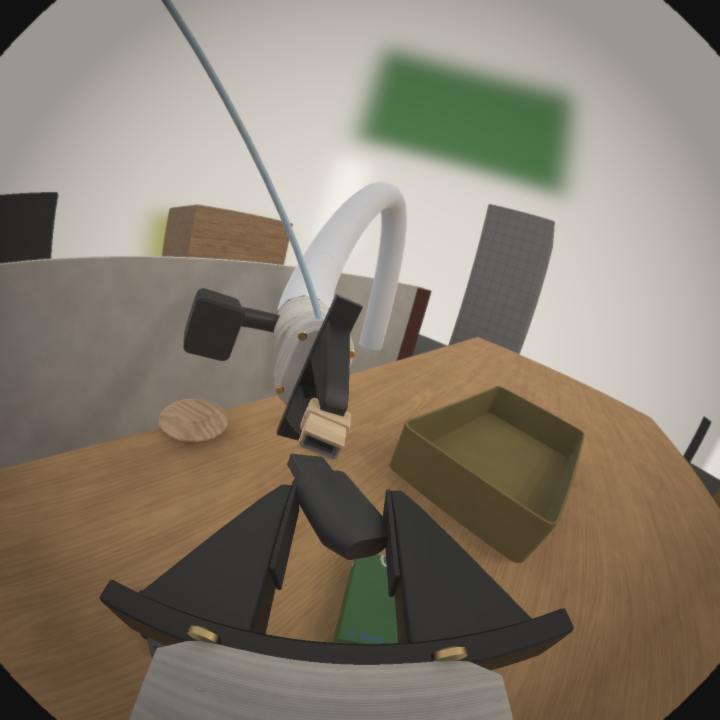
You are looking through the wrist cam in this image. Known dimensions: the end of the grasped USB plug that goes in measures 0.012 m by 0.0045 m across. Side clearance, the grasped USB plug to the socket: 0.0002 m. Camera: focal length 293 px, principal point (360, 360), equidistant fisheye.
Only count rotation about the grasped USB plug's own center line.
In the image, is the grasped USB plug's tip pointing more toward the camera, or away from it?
Away
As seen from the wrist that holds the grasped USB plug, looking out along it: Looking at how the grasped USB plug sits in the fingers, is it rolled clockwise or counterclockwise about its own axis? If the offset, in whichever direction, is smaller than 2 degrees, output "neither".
Clockwise
